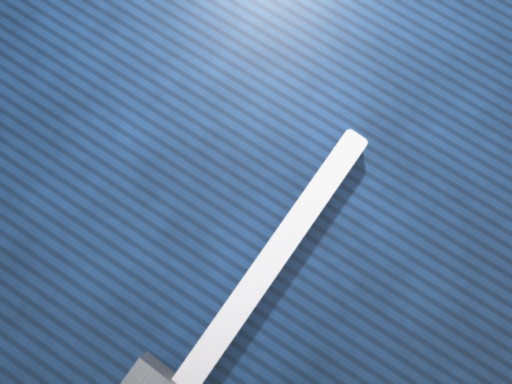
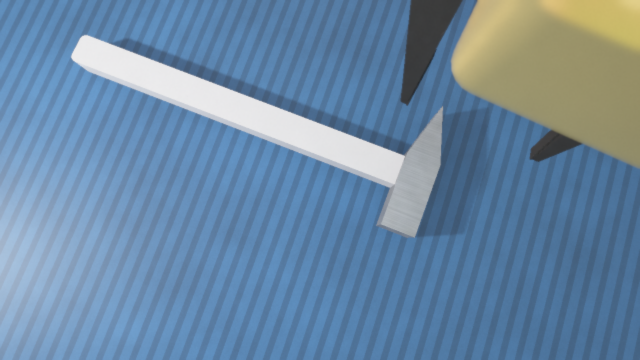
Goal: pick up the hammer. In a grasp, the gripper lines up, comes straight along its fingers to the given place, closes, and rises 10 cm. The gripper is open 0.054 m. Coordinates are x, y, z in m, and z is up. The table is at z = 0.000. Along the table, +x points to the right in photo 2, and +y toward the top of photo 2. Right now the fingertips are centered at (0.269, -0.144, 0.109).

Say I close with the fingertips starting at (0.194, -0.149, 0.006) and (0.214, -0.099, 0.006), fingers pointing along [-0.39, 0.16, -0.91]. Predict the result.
It's held firmly, and lifts cleanly.
